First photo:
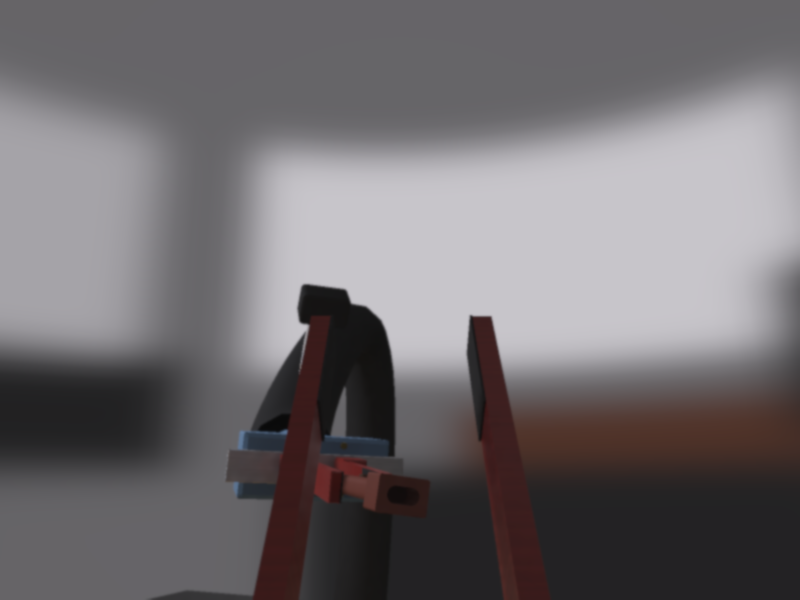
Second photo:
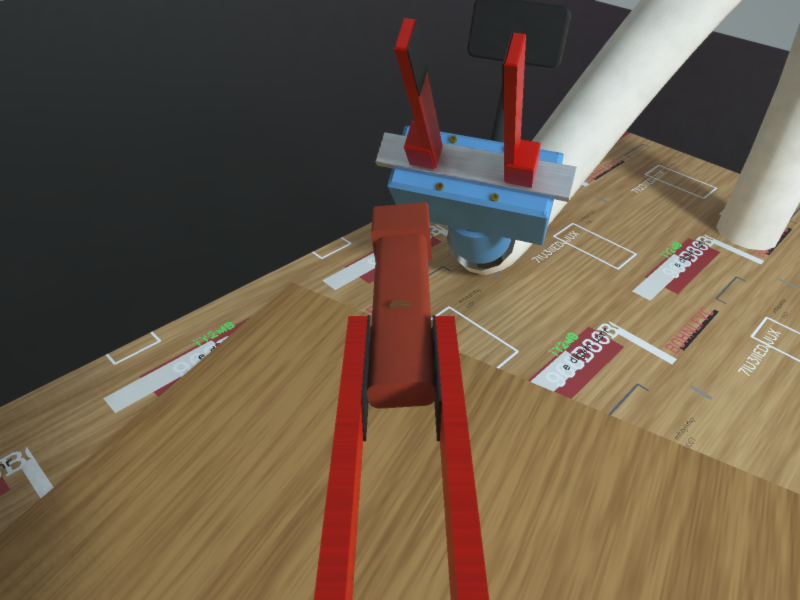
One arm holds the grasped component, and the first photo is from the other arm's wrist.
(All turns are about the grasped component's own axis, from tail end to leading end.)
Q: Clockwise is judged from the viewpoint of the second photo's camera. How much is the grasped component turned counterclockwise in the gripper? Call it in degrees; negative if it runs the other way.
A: 5
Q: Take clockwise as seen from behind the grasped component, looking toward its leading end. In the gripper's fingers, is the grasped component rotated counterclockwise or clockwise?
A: counterclockwise
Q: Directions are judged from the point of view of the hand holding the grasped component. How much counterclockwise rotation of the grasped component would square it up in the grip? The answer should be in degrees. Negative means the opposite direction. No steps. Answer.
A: -5
